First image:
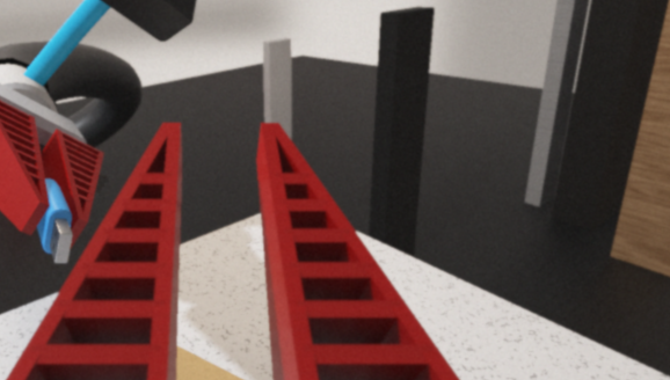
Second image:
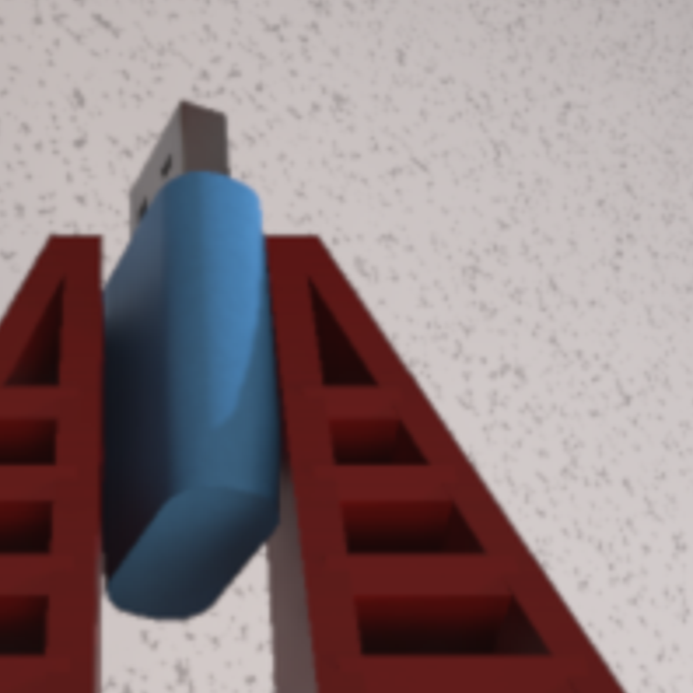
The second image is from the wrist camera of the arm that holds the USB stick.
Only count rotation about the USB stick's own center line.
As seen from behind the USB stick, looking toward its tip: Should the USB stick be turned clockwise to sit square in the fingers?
no

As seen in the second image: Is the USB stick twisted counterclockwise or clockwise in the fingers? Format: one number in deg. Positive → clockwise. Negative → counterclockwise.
21.9

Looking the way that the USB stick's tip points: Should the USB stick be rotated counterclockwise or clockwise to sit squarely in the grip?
counterclockwise

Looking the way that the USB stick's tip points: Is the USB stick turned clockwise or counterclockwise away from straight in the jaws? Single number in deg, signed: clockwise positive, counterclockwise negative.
21.9
